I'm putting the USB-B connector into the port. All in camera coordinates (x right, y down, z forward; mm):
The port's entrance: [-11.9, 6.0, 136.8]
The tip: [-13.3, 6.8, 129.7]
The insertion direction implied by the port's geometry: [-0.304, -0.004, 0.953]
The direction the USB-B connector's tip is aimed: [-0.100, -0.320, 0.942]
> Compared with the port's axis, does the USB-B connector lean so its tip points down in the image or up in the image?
Up

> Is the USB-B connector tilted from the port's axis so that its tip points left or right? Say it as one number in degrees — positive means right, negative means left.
11.0

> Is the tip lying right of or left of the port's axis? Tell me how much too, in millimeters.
Left, 3.6 mm

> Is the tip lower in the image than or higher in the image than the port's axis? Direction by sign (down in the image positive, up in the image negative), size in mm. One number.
0.8
